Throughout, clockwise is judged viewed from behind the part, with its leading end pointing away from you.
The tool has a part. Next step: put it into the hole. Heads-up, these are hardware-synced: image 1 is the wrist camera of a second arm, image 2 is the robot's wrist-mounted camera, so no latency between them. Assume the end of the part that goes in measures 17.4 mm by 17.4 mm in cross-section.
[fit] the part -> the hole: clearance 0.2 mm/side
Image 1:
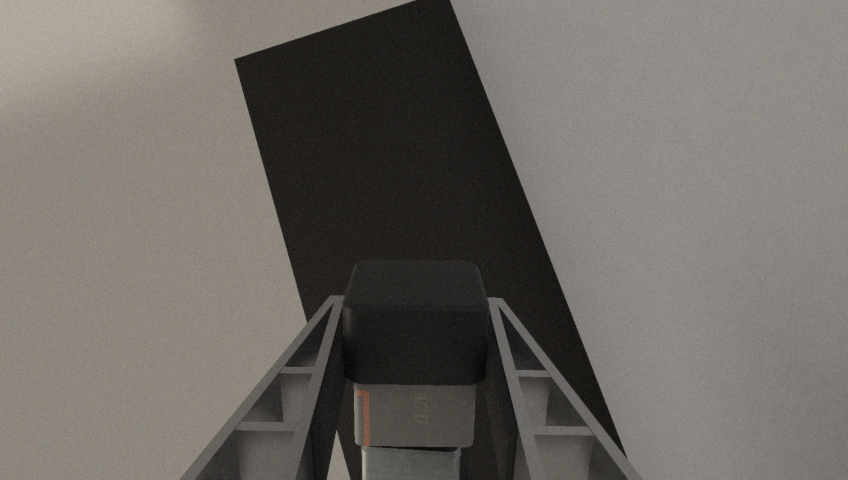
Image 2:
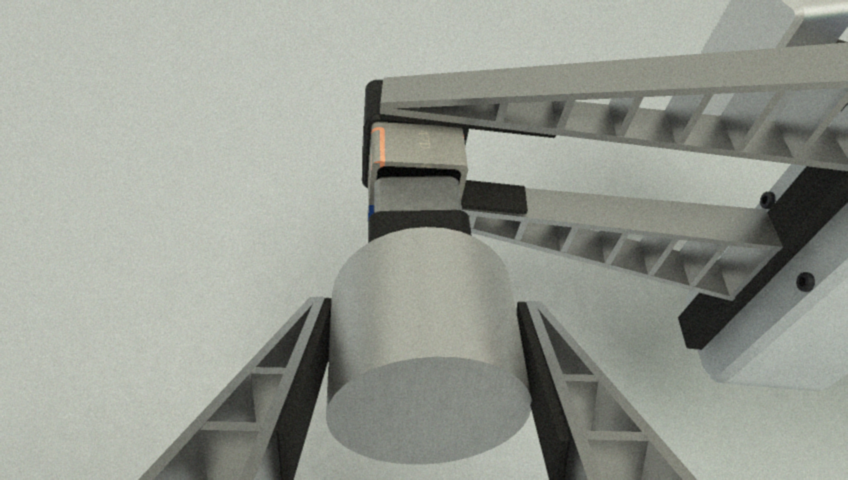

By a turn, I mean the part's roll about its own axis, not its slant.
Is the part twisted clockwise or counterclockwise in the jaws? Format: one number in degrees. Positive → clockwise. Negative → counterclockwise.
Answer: 2
